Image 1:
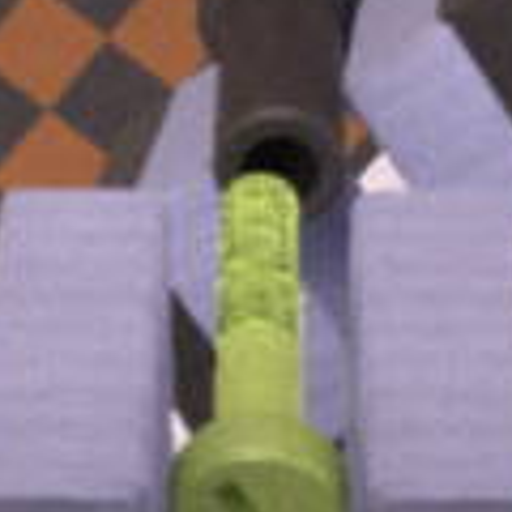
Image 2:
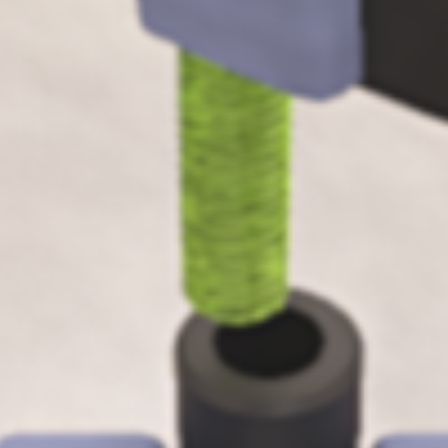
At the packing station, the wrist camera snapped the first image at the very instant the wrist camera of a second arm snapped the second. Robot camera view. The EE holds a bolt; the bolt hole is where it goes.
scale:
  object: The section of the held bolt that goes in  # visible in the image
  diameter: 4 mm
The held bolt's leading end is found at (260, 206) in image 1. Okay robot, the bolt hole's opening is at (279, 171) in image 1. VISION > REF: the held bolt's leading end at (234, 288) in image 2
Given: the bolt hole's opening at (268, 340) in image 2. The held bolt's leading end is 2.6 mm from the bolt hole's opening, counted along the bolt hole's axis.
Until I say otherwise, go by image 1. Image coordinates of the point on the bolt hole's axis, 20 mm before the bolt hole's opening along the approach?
(279, 384)
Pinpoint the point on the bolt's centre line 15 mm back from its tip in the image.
(259, 363)
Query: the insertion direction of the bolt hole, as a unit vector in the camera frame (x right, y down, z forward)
[-0.01, -0.47, 0.88]
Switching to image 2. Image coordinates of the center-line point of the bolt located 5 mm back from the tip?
(235, 178)
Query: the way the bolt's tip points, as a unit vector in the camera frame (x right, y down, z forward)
[-0.01, 0.71, 0.71]
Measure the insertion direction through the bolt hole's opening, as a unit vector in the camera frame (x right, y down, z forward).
[0.00, 0.70, 0.71]
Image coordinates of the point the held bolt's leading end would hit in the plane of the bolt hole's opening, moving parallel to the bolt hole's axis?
(235, 340)
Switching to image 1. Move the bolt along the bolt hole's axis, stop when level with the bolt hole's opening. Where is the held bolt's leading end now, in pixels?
(260, 182)
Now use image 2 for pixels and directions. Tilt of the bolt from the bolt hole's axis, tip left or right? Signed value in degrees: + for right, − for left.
-0.7
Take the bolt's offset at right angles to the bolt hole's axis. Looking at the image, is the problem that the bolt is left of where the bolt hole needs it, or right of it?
It's left of it.
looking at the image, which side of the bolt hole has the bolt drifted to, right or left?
left
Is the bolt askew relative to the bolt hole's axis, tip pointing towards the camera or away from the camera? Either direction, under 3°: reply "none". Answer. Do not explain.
none
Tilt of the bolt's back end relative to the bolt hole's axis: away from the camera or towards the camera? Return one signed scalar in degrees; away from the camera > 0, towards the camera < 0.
+0.4
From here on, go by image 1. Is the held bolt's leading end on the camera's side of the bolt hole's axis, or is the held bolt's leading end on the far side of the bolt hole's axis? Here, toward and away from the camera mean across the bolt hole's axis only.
Far side
